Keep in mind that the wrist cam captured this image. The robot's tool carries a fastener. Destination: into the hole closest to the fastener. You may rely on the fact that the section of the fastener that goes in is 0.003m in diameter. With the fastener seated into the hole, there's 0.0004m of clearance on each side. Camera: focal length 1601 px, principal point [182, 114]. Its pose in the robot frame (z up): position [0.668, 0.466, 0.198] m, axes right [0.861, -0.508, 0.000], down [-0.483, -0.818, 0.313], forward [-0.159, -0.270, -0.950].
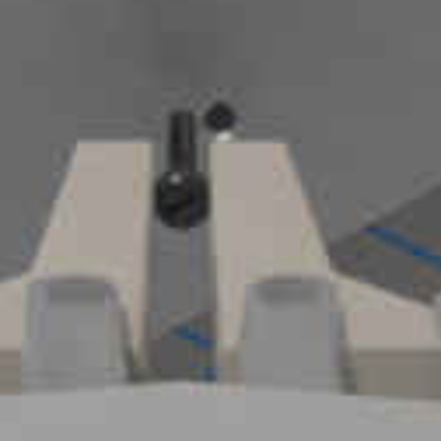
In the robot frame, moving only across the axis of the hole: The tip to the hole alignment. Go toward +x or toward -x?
+x

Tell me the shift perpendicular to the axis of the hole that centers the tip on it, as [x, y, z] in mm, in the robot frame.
[2.7, -4.2, 0.0]

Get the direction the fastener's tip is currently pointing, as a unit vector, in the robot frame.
[0.00, 0.00, -1.00]

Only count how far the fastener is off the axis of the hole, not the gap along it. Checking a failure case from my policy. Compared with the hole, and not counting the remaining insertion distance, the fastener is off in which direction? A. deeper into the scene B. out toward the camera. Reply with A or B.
B

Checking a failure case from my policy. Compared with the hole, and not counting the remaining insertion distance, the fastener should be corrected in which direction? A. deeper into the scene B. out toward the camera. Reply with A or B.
A

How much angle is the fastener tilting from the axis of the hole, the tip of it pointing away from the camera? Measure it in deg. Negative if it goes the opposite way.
0

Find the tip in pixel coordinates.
[182, 119]

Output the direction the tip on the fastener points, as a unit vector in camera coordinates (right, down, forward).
[0.00, -0.31, 0.95]

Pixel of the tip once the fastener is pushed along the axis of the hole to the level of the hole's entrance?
[182, 102]
